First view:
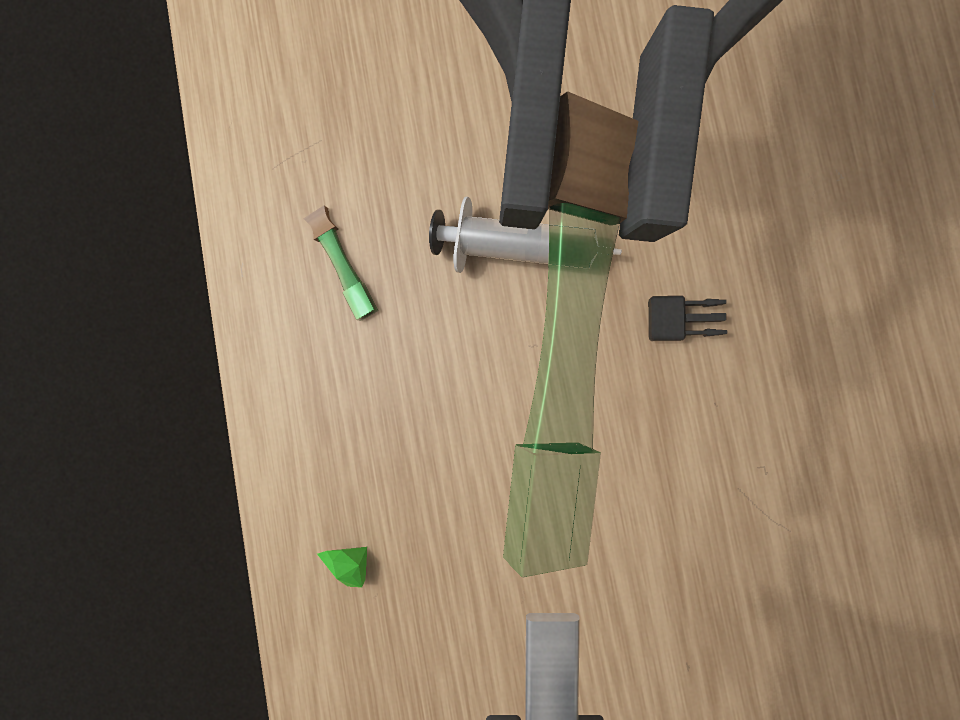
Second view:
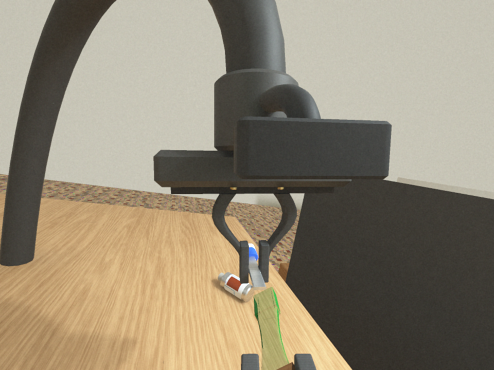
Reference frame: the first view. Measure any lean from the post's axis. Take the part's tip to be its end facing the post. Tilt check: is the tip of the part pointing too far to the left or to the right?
left
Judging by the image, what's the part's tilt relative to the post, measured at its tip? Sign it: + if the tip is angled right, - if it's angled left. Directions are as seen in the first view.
-6°
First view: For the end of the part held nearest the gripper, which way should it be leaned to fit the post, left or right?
left
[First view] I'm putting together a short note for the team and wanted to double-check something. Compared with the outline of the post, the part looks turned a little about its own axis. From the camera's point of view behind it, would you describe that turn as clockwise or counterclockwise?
Counterclockwise
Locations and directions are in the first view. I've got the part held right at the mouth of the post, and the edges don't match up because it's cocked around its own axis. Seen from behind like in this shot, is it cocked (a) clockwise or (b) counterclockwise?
b
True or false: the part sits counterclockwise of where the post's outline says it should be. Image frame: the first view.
True.
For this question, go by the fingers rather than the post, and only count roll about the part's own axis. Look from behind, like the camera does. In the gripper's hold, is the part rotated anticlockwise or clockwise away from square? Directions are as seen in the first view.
It's rotated anticlockwise by 27 degrees.
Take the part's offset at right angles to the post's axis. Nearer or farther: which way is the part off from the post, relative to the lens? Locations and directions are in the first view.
Nearer
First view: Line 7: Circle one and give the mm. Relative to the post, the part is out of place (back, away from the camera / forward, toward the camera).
Forward, toward the camera, 0.9 mm
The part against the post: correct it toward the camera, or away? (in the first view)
away
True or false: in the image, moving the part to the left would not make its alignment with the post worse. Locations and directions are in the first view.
False
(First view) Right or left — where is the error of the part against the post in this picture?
Left
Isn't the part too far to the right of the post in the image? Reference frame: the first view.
No
